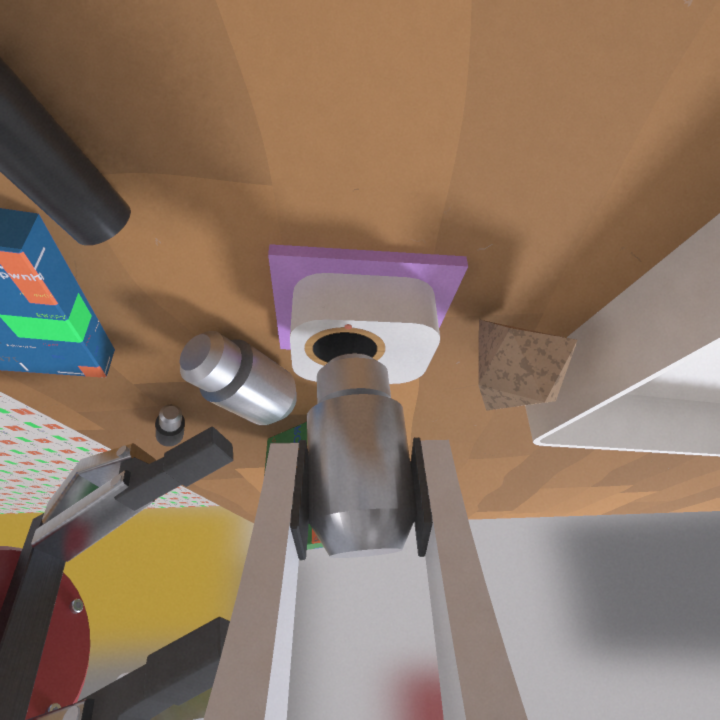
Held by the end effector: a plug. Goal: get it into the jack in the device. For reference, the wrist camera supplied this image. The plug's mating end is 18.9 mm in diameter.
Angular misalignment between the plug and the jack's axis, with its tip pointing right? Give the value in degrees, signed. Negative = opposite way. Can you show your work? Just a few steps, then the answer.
Tip at [351, 366]
30 mm back along its center line: [360, 478]
If it were straight, that would be at [352, 478]
The difference has a component of 7.5 px right
At about 4.27 px/mm, that's 7.5 / 4.27 = 1.8 mm
Its rear end leans asin(1.8 / 30) = 3° that way, so its tip points left
Answer: -3
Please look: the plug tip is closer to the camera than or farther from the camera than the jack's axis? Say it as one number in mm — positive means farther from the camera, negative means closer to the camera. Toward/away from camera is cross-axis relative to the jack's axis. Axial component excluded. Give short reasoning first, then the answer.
Tip at [351, 366], jack at [345, 349]
Gap along the axis ≈ 9.4 mm
Pushed straight in, it lands at [351, 336]
Its miss has a component of 13.0 px closer to the camera
Scale that way ≈ 1.83 px/mm
Offset = 13.0 / 1.83 = 7.1 mm
Answer: -7.1
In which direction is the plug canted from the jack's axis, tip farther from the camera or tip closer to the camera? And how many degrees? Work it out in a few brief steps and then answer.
If it were straight, the plug would be seen about 62° from end-on
It's seen about 61° from end-on
Its rear end leans 62 - 61 = 1° closer to the camera, so its tip points farther from the camera
Answer: 1 degree farther
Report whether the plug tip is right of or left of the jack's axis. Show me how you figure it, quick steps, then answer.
Tip at [351, 366], jack at [345, 349]
Gap along the axis ≈ 9.4 mm
Pushed straight in, it lands at [351, 336]
Its miss has a component of 6.4 px right
Scale that way ≈ 3.5 px/mm
Offset = 6.4 / 3.5 = 1.8 mm
Answer: Right
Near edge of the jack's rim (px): [344, 331]
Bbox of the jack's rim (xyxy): [312, 331, 377, 365]
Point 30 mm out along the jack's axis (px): [345, 449]
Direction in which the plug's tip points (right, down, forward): [-0.08, -0.87, 0.48]
